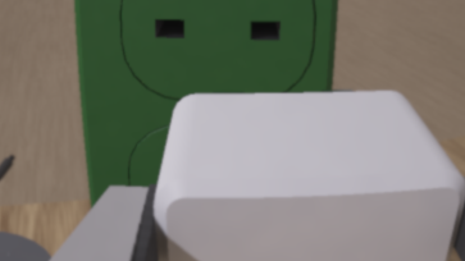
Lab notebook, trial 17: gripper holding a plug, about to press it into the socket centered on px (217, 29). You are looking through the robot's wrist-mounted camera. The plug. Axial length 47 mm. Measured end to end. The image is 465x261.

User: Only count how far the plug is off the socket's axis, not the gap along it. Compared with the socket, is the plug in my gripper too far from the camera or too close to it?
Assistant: It's too far from the camera.
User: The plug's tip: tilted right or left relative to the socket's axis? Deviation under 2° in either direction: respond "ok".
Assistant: ok
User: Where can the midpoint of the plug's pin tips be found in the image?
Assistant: (282, 98)
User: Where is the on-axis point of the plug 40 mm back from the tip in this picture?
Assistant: (308, 214)
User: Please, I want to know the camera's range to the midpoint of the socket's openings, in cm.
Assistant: 12.6 cm
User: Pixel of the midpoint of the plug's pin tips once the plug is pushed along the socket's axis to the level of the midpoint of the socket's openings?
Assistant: (277, 68)
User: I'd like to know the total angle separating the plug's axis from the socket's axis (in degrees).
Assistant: 1.7°
